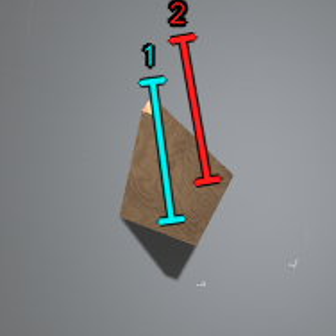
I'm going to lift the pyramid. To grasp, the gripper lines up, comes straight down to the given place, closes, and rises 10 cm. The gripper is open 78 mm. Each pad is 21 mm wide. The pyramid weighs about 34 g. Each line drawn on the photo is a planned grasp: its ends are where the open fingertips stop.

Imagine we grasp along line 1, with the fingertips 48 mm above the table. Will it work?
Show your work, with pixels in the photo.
Open fingertips: (152, 81) and (171, 220)
Way in: clear.
The fingers overlap it by 29 mm from their tips.
Width at the pads: 27 mm
Once gripped, the pads press on it about 20° from head-on.
Weight: about 34 g
Center of mass: (171, 173), 0 mm horizontally from the middle of where it's gripped
The pads can hold that.
Answer: Yes
